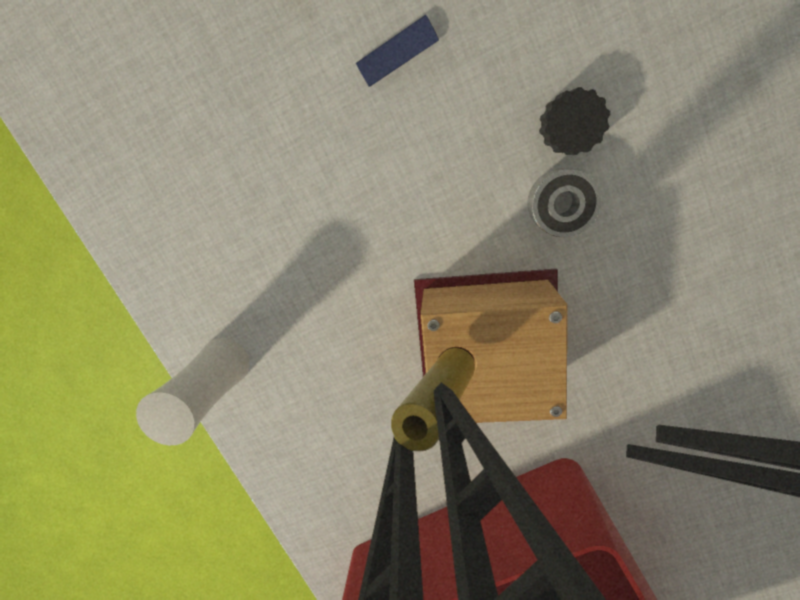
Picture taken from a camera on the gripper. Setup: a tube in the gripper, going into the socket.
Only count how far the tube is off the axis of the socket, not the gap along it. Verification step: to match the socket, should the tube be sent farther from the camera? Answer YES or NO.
YES
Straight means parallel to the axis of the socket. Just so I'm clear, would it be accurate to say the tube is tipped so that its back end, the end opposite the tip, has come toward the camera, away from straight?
Yes
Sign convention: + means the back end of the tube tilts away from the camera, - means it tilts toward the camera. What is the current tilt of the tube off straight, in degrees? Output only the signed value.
-8.2
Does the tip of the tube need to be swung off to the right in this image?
No.
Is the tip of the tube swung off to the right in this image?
Yes.
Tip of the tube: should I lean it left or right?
Left.
